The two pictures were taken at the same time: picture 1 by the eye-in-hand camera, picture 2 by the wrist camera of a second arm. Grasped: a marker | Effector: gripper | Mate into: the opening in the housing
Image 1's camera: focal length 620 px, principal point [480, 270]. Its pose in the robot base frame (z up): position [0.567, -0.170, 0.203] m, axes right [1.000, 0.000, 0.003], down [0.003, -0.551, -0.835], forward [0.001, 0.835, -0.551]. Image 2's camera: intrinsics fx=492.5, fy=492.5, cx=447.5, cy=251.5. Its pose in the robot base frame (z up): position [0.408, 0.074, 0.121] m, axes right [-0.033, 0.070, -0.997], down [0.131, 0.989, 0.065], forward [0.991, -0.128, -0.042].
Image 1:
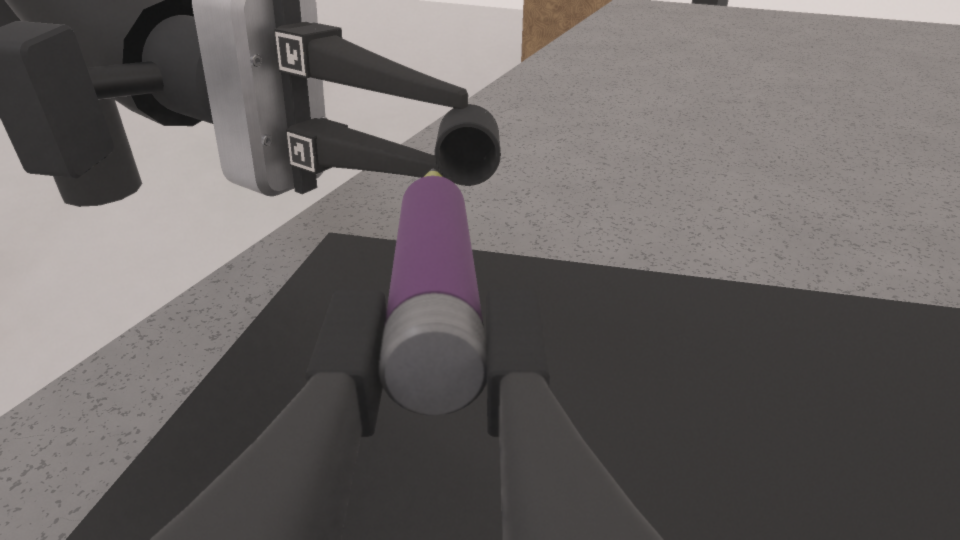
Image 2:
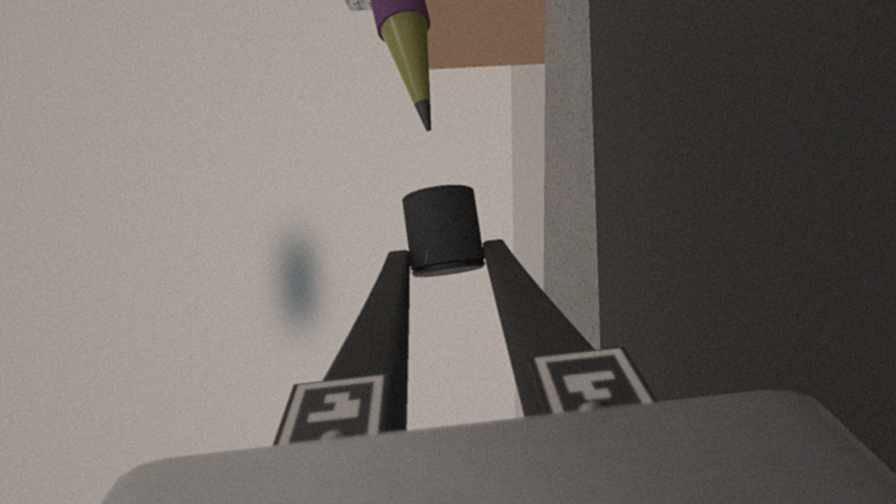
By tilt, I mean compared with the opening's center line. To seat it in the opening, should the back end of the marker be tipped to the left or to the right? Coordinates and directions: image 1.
left

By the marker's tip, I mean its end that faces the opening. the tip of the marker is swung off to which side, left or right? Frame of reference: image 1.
left

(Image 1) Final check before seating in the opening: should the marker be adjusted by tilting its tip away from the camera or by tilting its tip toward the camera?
It should be adjusted by tilting its tip 5.3° toward the camera.
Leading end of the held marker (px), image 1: [433, 171]
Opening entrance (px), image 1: [467, 155]
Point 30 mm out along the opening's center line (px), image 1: [465, 186]
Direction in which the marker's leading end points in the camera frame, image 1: [-0.07, -0.41, 0.91]
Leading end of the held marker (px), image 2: [428, 130]
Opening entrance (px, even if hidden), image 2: [437, 194]
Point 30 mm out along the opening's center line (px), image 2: [425, 107]
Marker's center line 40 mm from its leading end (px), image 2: [401, 17]
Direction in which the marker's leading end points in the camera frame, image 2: [0.23, 0.96, -0.19]
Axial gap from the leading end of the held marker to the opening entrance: 1.77 cm
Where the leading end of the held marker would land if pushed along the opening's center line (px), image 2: [436, 186]
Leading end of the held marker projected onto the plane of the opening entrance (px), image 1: [436, 153]

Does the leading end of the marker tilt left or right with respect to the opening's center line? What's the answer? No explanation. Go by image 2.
Right

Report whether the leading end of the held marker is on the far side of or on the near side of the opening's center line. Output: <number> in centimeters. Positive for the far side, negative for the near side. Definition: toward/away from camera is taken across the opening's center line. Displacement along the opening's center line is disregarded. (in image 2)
-1.10

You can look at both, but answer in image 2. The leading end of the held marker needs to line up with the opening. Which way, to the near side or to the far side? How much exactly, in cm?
Far side, 1.10 cm
